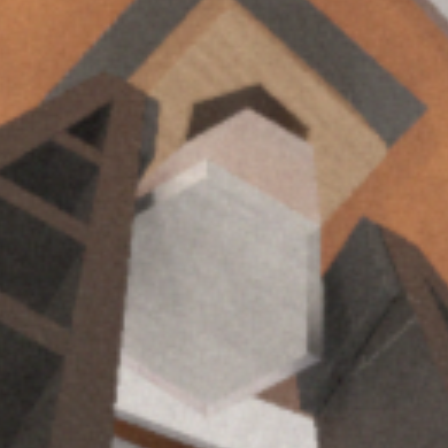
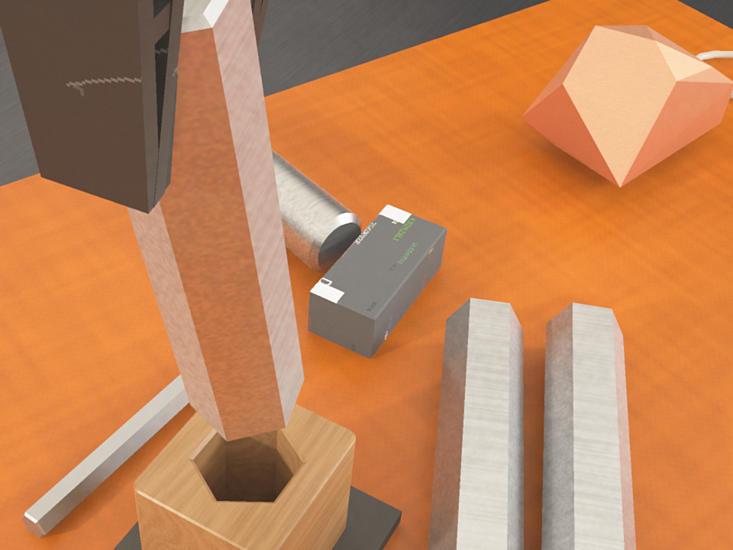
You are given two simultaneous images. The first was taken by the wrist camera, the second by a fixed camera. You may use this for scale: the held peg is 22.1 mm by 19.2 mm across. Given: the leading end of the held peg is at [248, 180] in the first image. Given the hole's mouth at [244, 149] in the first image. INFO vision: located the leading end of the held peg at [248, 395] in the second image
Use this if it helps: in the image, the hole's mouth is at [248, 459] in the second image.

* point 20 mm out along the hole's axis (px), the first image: [256, 178]
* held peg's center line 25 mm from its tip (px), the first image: [241, 199]
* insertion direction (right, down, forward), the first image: [0.06, -0.10, 0.99]
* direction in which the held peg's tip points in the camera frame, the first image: [0.19, 0.04, 0.98]
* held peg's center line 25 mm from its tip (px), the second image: [230, 319]
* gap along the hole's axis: 22.1 mm
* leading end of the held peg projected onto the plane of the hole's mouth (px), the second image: [248, 464]
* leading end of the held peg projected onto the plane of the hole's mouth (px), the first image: [236, 148]

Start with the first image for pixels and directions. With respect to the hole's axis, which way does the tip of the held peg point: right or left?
right

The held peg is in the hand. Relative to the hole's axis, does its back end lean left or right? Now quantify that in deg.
8 deg left

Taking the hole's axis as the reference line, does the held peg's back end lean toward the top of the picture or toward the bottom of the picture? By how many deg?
8 deg up

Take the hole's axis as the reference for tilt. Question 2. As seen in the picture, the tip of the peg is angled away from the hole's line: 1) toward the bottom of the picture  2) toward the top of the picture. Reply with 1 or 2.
1

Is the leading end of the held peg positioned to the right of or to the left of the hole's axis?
left

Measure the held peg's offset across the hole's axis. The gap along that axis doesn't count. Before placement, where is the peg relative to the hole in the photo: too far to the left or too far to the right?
It's too far to the left.

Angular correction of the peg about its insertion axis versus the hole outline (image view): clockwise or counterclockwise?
clockwise

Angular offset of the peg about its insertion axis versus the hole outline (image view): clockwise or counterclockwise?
counterclockwise

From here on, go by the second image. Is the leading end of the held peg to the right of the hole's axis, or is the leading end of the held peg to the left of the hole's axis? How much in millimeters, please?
0.1 mm right
